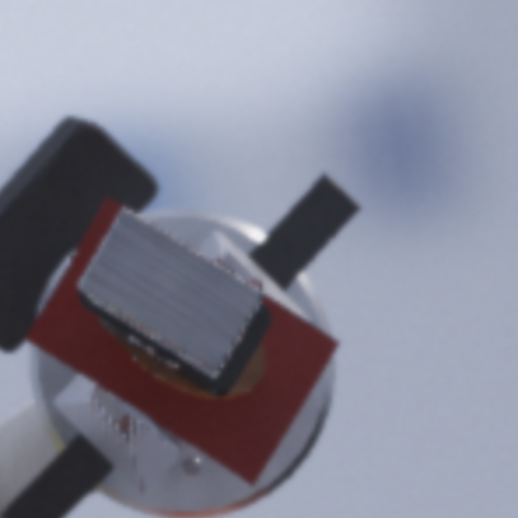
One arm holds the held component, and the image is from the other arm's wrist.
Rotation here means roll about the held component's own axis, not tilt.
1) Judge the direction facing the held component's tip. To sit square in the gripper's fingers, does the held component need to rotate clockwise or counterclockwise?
clockwise
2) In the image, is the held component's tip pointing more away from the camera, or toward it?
toward
